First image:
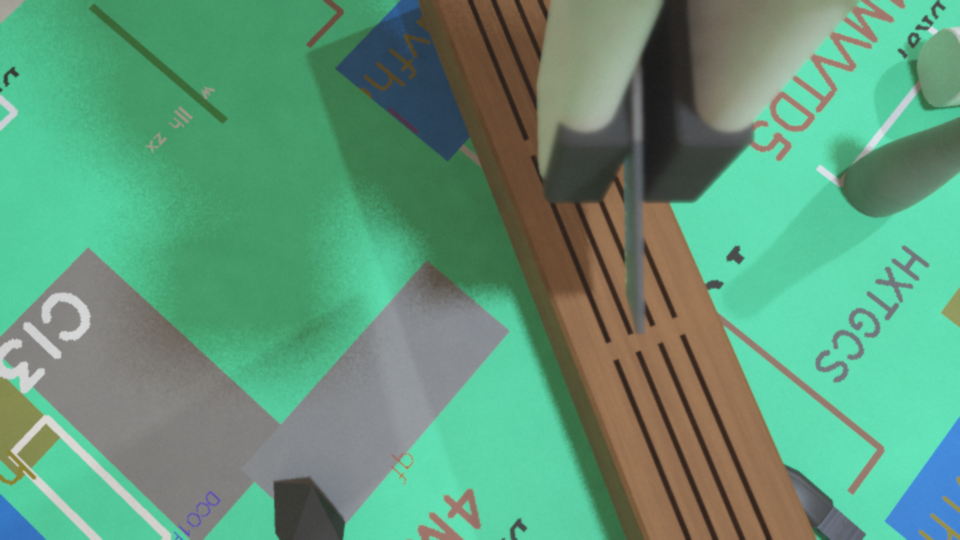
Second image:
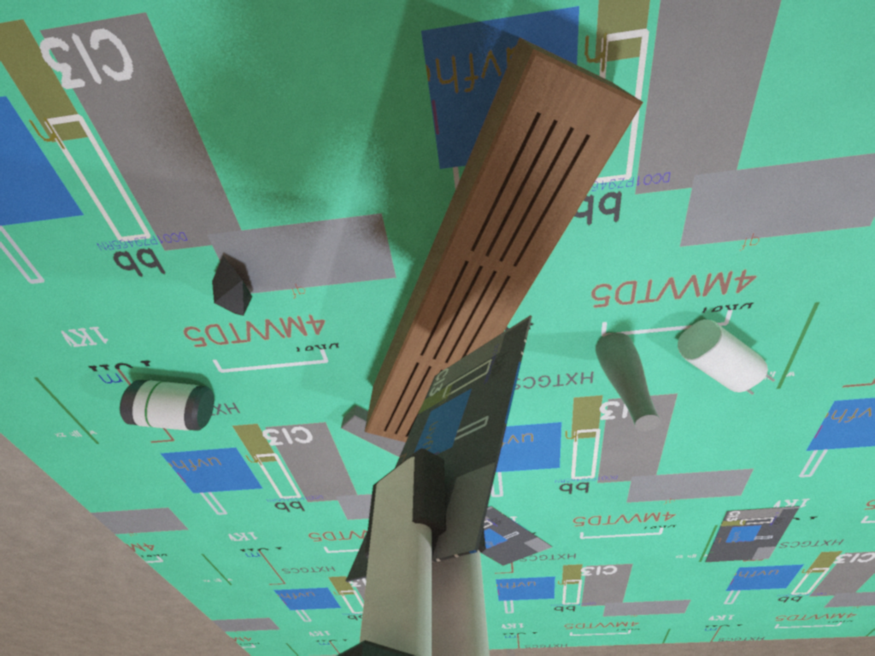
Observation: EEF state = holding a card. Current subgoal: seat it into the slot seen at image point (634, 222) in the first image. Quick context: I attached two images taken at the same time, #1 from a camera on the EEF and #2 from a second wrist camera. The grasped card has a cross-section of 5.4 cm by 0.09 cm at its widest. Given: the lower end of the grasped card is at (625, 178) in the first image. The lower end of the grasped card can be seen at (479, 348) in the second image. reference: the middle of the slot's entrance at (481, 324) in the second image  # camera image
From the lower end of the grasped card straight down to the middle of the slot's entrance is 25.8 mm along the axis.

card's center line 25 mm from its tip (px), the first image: (627, 164)
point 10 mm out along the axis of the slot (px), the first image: (643, 213)
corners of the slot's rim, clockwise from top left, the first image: (594, 136), (600, 134), (676, 313), (671, 316)
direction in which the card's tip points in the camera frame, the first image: [0.19, -0.02, 0.98]
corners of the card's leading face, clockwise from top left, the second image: (436, 374), (527, 316), (529, 317), (438, 375)
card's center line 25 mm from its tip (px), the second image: (462, 394)
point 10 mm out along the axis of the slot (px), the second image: (483, 338)
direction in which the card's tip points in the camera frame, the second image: [0.28, -0.60, 0.75]
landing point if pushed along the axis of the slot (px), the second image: (475, 310)
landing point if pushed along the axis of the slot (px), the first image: (606, 208)
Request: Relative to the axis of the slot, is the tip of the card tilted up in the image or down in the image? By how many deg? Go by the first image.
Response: 11° up
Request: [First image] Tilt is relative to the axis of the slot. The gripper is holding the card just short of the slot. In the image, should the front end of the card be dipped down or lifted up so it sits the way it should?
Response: down
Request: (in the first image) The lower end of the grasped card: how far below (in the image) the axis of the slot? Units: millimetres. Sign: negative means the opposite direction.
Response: -4.0
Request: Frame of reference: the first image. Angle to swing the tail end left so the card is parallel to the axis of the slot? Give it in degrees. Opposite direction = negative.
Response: -11
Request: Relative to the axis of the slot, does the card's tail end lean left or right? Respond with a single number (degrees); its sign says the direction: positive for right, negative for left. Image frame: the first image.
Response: -11
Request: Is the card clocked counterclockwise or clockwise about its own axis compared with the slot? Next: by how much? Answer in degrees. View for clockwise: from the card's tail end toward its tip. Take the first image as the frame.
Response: 20° clockwise
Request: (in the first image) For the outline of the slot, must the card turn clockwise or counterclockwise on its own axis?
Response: counterclockwise
